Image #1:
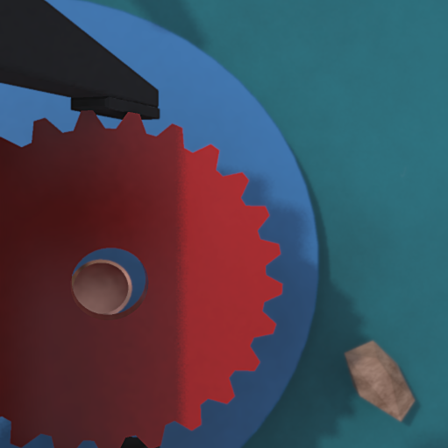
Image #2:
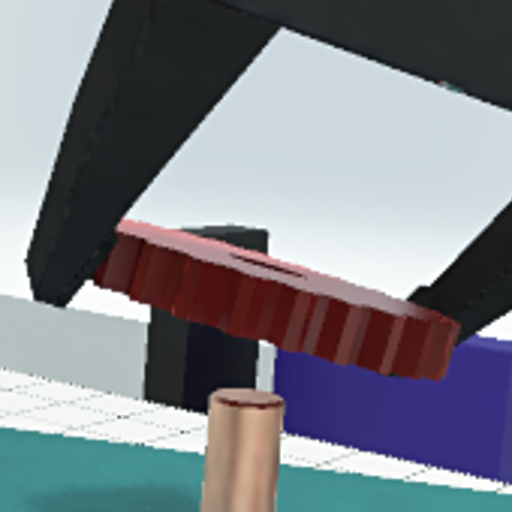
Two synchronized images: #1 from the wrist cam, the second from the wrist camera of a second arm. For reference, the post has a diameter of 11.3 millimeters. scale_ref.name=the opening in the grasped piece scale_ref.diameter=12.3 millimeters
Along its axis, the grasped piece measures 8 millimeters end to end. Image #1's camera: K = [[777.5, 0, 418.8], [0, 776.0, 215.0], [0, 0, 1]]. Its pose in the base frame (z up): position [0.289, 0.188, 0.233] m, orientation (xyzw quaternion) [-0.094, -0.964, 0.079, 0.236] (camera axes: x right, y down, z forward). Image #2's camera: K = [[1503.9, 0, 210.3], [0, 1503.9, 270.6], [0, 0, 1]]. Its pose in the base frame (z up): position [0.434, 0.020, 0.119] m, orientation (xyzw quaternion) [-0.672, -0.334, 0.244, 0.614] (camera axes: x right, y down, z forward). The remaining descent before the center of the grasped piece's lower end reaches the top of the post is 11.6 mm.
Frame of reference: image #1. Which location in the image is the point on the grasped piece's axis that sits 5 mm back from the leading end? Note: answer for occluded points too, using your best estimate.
[109, 282]
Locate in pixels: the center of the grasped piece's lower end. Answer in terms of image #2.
[252, 318]
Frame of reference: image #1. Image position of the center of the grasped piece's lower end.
[109, 280]
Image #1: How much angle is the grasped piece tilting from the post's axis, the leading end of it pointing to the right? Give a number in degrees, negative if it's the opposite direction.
+3
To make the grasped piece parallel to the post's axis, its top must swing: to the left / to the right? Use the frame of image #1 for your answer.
Right
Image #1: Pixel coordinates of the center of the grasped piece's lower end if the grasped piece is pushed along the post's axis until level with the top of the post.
[103, 287]
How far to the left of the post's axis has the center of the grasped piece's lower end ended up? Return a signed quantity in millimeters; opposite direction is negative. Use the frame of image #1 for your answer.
0
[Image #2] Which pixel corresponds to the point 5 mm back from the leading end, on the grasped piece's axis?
[261, 286]
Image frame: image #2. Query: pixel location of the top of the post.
[247, 395]
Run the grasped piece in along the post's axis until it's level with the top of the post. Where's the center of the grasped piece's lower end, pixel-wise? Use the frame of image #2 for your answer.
[245, 394]
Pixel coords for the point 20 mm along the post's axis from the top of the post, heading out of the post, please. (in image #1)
[110, 274]
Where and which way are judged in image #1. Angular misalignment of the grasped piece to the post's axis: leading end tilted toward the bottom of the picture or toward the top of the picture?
Up
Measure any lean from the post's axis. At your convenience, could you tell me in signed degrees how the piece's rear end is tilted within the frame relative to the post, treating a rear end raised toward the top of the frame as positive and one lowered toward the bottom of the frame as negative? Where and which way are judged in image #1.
-12°
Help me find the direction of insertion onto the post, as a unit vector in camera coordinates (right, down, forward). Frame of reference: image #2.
[-0.08, 0.99, 0.13]
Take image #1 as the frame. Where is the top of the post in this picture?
[101, 288]
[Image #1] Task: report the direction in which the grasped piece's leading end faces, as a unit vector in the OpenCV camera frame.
[-0.39, 0.00, 0.92]
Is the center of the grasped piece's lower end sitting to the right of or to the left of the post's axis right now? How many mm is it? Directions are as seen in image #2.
0 mm
